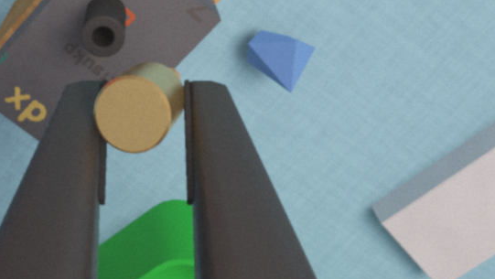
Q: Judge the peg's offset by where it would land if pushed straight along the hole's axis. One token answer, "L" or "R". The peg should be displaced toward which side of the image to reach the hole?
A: L
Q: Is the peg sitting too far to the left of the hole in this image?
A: No
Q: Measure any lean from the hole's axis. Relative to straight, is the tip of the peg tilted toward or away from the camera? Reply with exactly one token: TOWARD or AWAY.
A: AWAY
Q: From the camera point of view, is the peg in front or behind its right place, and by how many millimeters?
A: In front, 0.8 mm
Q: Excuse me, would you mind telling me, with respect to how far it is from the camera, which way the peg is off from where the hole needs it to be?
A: Too near the camera
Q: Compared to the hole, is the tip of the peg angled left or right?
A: Right.
